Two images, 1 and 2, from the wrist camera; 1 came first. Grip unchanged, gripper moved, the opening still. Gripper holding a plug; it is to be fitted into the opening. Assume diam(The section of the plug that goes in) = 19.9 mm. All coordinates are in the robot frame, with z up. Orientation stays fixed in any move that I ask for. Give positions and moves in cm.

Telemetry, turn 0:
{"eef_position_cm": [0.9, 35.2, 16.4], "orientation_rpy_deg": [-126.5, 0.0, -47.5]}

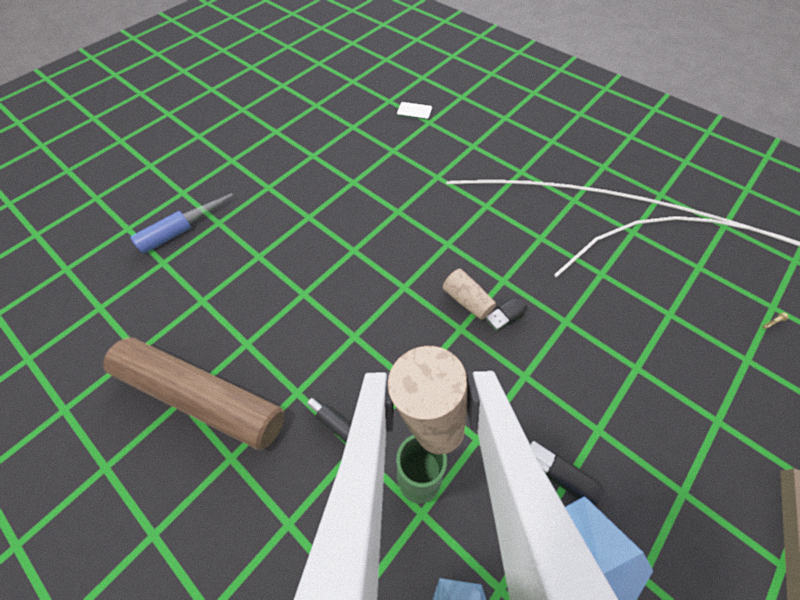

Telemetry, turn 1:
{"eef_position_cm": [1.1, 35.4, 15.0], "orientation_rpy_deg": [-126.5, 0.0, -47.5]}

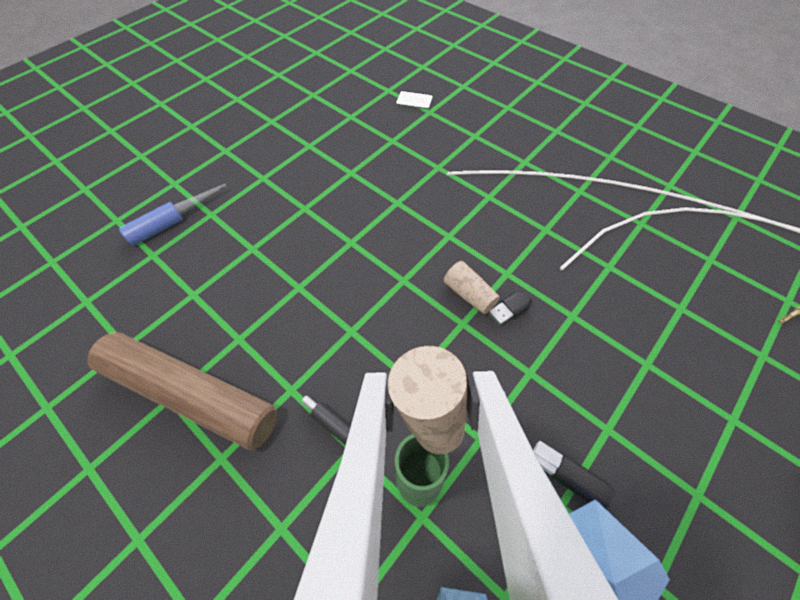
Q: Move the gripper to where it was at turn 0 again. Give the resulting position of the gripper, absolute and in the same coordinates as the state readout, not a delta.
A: [0.9, 35.2, 16.4]
